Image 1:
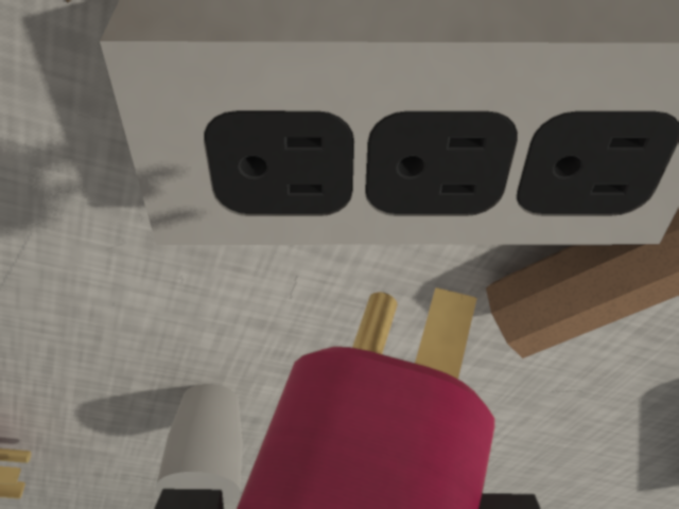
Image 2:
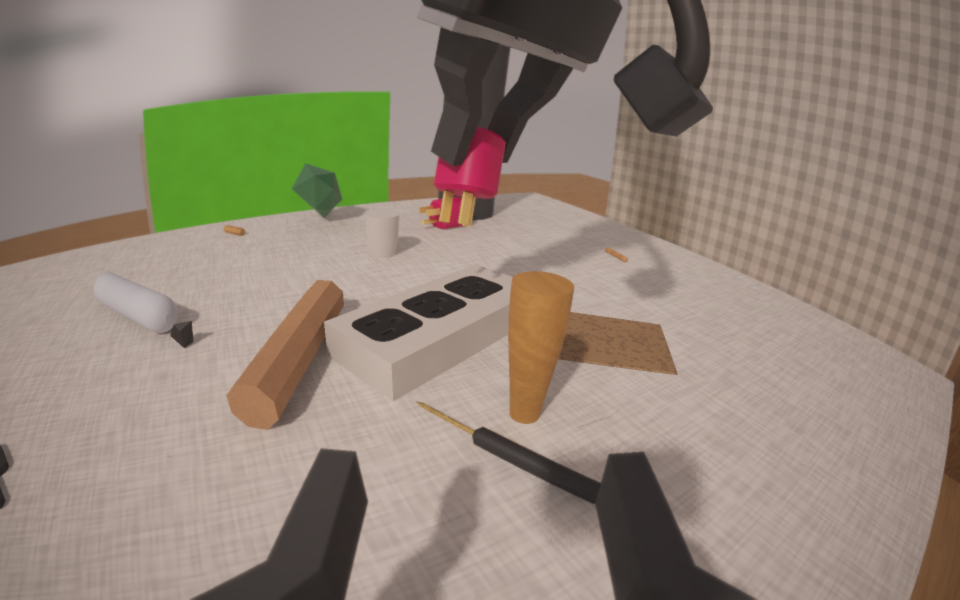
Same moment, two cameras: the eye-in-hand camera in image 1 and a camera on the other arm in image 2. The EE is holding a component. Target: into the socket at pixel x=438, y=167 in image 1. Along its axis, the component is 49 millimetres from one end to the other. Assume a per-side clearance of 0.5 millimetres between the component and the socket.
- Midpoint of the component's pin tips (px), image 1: (419, 307)
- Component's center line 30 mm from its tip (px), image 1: (367, 489)
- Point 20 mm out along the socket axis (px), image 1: (450, 232)
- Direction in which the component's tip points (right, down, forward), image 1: [0.30, -0.77, 0.56]
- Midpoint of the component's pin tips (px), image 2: (459, 224)
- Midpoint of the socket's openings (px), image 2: (434, 303)
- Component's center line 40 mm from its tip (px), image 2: (471, 150)
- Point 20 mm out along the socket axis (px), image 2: (435, 269)
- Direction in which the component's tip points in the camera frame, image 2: [-0.16, 0.98, 0.10]
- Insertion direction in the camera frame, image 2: [-0.06, 0.90, 0.42]
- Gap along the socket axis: 44.8 mm
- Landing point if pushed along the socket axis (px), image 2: (455, 303)
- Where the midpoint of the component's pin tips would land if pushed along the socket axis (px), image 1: (398, 138)
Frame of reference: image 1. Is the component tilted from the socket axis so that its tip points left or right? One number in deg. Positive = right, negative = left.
+19
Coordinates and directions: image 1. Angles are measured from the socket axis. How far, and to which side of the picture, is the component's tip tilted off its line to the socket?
19° to the right
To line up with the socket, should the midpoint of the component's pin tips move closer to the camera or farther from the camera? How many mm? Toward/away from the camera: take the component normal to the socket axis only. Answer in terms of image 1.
Farther, 9.5 mm
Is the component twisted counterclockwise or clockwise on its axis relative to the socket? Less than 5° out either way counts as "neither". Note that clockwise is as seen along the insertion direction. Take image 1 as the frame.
neither
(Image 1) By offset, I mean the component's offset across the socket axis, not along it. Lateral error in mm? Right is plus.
-7.3 mm
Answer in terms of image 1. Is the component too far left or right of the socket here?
left
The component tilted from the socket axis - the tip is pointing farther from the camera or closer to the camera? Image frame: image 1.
Closer
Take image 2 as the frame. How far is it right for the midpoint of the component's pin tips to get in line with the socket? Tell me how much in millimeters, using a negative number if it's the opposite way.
-11.9
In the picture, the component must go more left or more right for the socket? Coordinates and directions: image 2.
More left
